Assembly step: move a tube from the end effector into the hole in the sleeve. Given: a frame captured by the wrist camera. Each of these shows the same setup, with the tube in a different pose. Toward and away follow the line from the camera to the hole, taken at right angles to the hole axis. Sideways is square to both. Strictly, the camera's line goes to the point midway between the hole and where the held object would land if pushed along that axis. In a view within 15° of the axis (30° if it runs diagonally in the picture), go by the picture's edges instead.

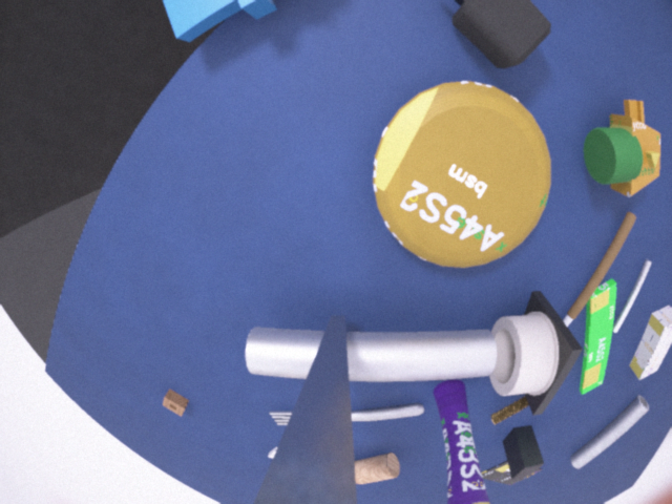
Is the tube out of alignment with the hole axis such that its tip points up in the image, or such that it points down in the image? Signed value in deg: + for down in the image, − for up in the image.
-1

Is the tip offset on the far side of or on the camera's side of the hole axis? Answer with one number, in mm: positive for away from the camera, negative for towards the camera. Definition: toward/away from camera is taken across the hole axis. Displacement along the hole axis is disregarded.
0.7

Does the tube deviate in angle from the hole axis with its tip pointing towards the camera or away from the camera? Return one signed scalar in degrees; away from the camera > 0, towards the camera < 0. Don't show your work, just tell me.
2

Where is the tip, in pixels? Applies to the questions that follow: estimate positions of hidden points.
[486, 352]

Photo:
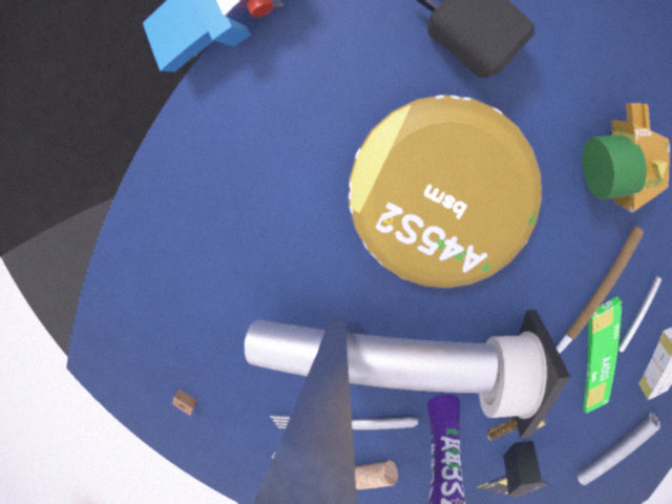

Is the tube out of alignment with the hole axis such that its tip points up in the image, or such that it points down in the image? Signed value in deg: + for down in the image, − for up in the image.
3

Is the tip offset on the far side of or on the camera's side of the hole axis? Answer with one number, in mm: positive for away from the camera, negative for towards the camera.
-7.1

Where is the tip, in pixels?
[488, 368]

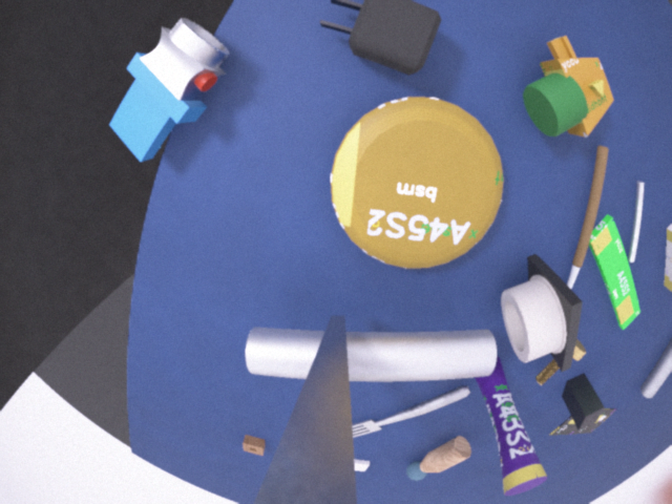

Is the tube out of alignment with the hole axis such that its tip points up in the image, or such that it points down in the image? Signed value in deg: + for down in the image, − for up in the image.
13

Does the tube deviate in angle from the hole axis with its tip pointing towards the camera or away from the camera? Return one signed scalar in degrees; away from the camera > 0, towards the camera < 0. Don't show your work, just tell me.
16

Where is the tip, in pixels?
[486, 352]

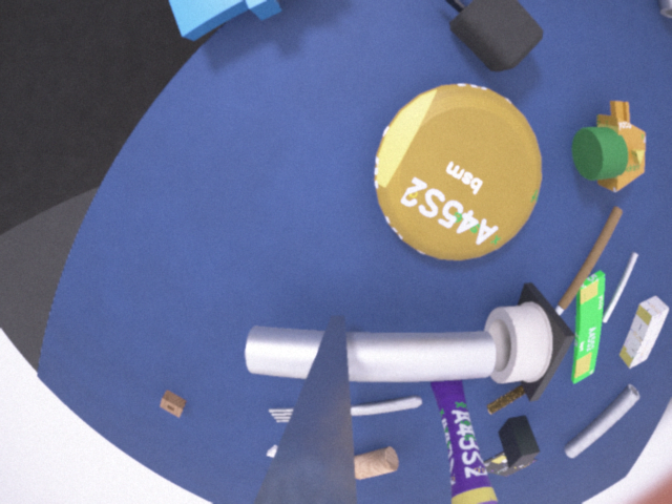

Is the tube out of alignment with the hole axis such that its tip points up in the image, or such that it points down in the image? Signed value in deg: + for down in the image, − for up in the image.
1

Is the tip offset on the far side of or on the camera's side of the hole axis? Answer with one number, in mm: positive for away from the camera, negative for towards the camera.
-4.2

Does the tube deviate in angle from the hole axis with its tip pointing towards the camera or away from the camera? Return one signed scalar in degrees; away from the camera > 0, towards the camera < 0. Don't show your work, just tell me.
1

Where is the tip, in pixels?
[485, 354]

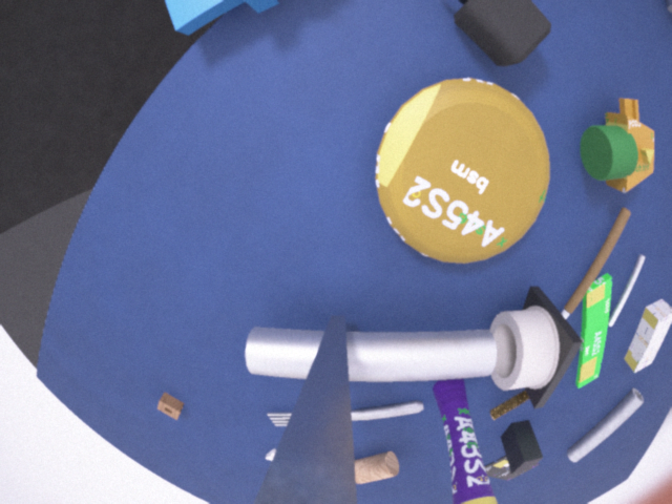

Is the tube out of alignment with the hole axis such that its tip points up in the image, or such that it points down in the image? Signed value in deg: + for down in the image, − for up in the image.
0

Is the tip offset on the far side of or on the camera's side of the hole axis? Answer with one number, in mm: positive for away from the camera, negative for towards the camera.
0.0

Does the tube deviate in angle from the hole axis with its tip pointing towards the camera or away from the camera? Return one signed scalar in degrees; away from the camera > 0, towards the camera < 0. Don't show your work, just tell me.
0

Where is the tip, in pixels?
[486, 352]

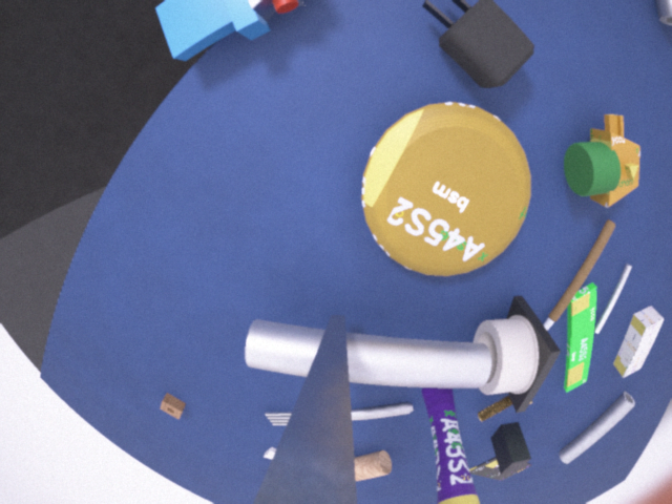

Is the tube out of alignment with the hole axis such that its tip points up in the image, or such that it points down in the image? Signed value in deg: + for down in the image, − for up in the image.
5

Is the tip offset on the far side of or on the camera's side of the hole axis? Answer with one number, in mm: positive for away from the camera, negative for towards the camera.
-4.1

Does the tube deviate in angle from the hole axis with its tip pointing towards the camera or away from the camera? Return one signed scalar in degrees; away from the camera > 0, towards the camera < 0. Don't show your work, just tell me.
6

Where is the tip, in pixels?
[479, 365]

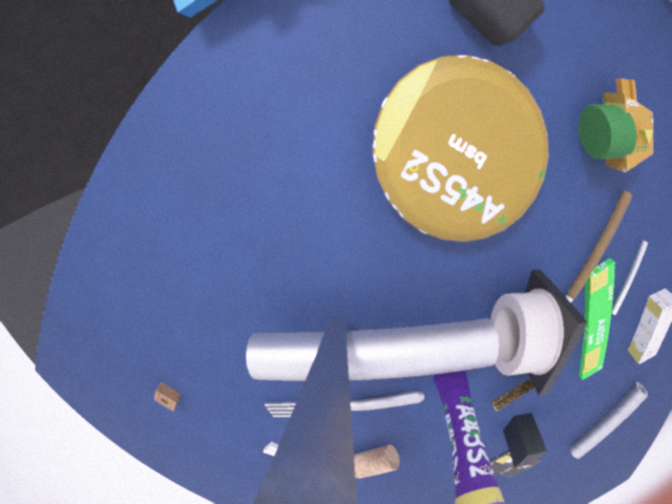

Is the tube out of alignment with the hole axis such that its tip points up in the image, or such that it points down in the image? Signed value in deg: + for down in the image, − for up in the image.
-4

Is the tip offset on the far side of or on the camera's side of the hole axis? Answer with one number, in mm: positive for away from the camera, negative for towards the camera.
2.0

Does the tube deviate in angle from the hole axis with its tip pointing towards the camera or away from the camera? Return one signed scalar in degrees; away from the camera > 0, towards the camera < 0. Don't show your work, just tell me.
-2

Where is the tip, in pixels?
[488, 342]

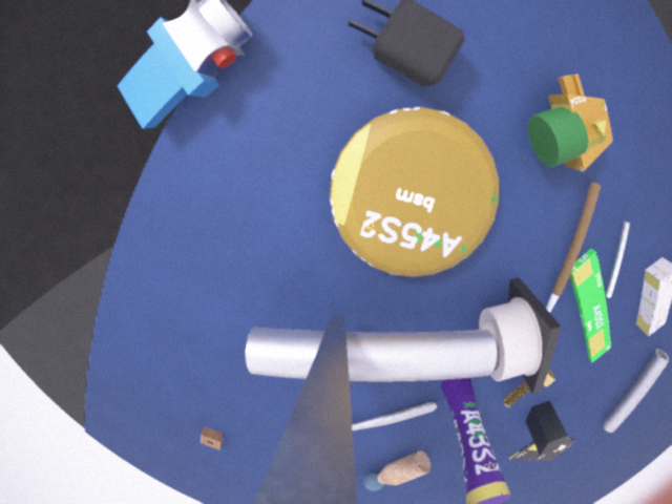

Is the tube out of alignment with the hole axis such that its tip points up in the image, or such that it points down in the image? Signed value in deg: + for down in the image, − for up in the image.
9

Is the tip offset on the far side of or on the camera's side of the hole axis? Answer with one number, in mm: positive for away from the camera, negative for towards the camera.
-11.7

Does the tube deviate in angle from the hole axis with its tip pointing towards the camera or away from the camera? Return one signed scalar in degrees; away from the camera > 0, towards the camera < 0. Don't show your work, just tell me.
8

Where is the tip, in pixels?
[486, 352]
